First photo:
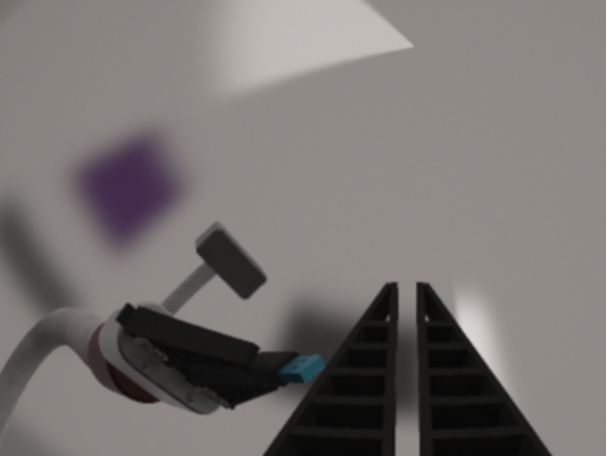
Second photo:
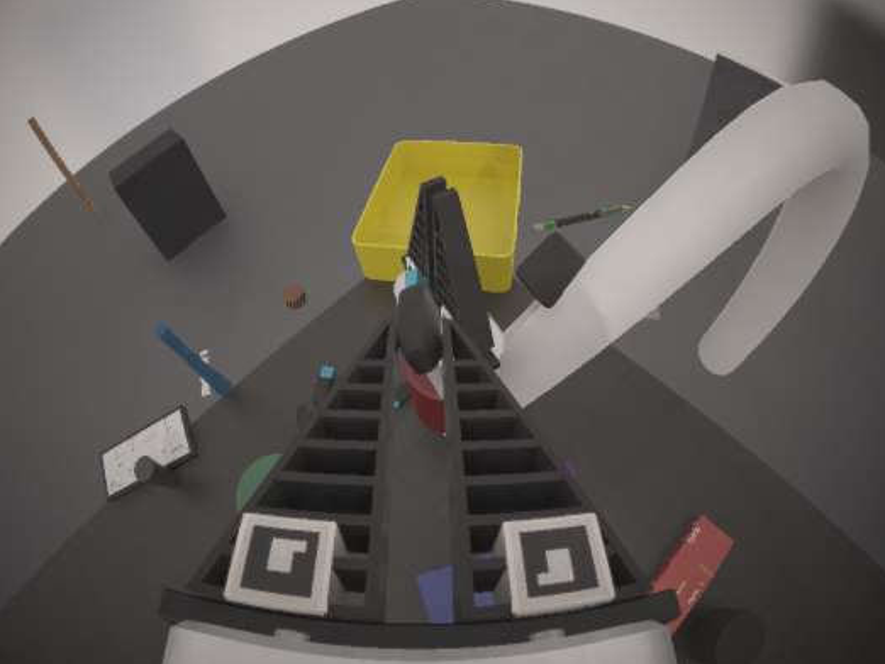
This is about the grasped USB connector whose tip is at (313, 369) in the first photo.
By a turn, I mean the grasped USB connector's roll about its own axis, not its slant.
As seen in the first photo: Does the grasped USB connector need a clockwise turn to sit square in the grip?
no
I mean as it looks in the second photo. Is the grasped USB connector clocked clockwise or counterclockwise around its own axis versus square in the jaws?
counterclockwise
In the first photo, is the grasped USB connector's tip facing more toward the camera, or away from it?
toward
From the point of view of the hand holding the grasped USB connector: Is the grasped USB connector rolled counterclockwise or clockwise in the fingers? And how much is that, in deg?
27° counterclockwise
